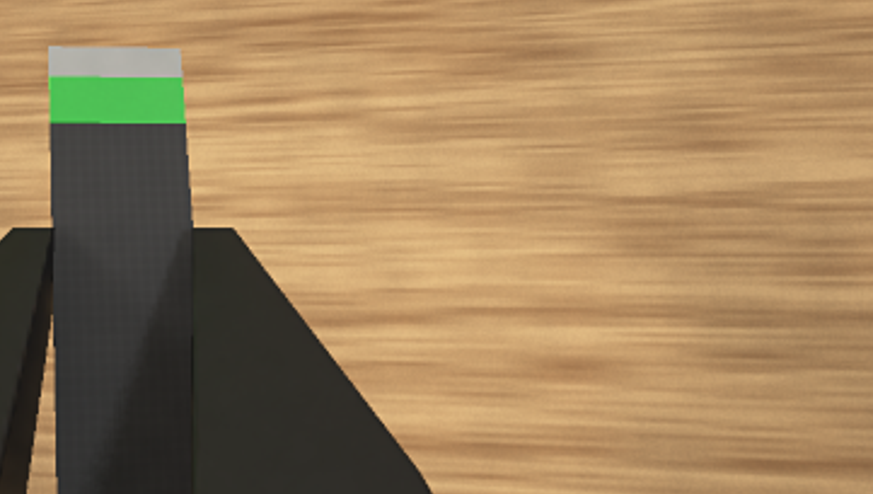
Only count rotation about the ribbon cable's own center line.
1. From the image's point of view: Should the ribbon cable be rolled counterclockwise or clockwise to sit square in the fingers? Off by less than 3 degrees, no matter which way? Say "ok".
counterclockwise
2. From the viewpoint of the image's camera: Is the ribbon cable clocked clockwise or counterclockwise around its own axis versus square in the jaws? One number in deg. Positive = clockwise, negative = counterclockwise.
+10
